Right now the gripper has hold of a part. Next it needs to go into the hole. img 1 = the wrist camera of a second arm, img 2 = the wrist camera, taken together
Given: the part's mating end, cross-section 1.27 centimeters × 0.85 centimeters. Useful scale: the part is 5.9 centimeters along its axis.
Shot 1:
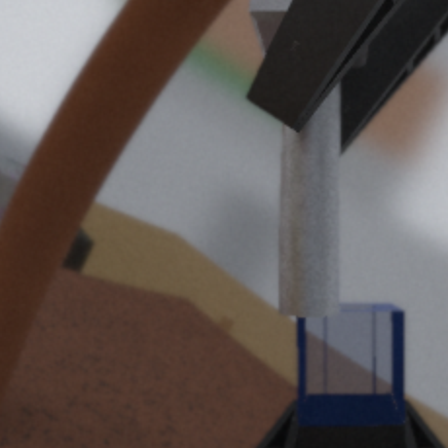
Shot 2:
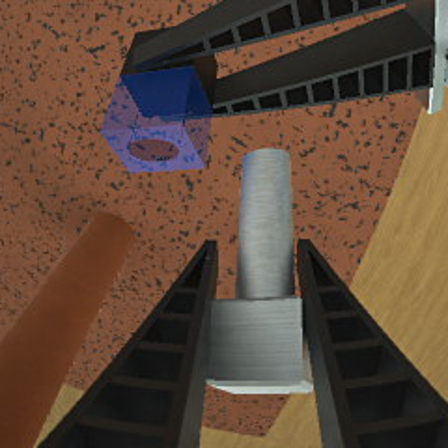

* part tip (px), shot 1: (309, 312)
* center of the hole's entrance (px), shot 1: (349, 306)
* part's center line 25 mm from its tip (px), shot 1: (310, 138)
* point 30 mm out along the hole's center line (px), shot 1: (348, 162)
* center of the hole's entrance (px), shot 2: (153, 150)
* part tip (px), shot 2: (266, 158)
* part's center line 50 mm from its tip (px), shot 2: (264, 350)
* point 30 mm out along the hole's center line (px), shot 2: (131, 251)
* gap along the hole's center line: 1.3 mm
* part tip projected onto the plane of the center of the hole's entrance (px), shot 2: (266, 154)
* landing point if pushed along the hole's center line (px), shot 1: (309, 322)
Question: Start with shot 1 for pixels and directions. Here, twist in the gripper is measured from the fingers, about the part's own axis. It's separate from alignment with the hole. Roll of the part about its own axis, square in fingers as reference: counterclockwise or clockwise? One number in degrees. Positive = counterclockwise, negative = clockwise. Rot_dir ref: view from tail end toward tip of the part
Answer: 13
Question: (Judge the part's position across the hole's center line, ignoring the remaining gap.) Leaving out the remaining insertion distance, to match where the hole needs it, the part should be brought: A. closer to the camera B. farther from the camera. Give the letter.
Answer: B
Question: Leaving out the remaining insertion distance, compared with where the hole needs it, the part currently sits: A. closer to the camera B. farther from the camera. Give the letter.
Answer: A
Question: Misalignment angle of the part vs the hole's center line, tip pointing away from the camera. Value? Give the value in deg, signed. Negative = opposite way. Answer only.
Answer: 0
